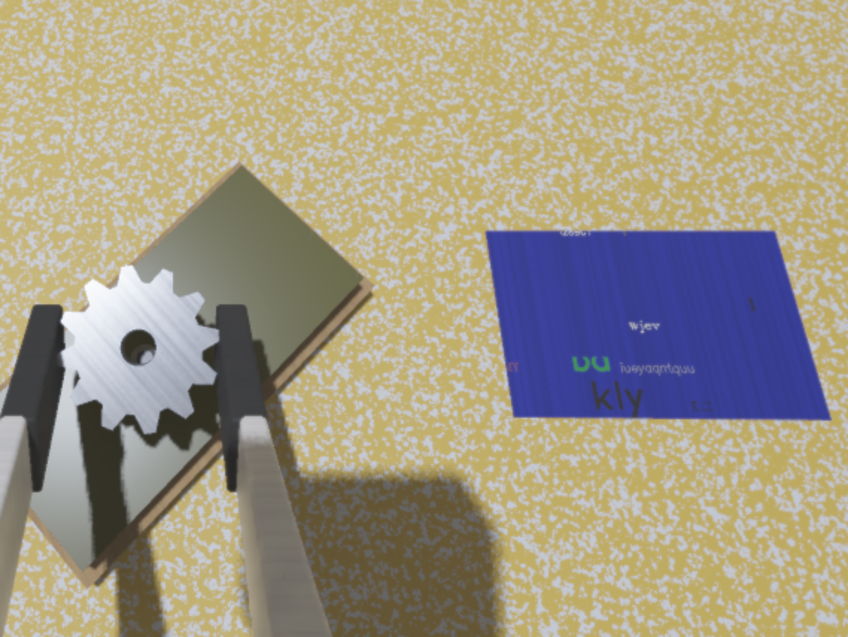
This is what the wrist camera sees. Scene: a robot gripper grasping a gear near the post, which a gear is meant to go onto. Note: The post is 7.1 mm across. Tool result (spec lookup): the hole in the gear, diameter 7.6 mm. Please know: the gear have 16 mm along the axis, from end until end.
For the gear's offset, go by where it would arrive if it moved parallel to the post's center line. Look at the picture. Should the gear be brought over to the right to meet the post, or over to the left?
right

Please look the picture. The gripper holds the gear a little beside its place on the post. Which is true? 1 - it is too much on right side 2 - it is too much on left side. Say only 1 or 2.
2

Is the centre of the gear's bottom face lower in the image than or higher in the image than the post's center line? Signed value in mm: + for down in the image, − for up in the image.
-2

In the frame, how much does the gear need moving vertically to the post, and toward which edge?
2 mm, toward the bottom edge

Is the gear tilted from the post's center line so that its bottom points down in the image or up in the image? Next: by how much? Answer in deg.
8 degrees up

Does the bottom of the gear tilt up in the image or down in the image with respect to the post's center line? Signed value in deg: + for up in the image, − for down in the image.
8

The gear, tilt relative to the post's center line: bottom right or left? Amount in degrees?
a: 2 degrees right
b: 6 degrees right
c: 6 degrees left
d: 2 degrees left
d
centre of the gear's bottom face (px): (140, 346)
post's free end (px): (144, 358)
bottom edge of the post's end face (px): (144, 367)
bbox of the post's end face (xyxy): [136, 350, 153, 367]
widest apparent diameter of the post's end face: 17 px
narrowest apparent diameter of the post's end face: 16 px

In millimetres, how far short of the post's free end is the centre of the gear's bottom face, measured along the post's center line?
Can't tell exactly from nearly end-on: roughly 0 to 10 mm. A side view would settle it.
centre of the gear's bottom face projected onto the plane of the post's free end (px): (141, 348)
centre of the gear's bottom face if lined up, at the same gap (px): (144, 357)
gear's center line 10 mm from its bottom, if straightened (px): (137, 340)
